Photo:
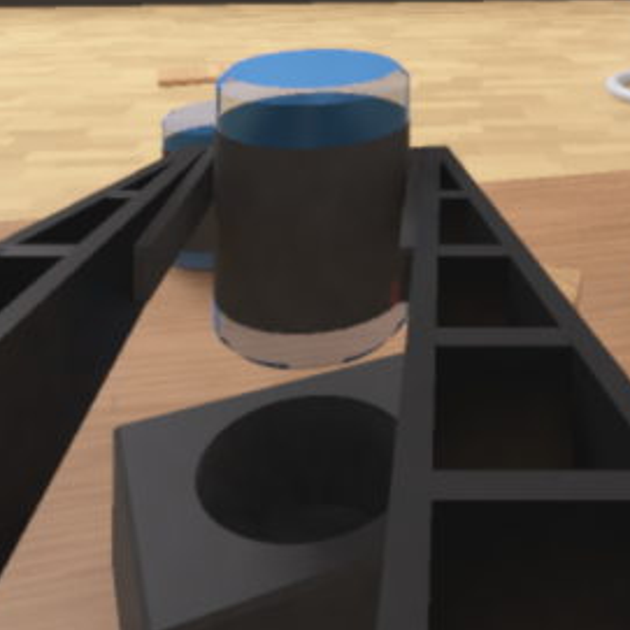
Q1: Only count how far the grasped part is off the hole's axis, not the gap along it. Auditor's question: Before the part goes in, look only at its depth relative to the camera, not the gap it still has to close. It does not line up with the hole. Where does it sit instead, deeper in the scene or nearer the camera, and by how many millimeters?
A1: Deeper in the scene, 5.0 mm
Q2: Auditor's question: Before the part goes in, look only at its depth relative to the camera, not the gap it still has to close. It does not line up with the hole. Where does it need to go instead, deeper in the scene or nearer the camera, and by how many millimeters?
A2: Nearer the camera, 5.0 mm
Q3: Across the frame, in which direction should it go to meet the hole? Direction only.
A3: left
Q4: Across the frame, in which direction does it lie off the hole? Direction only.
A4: right
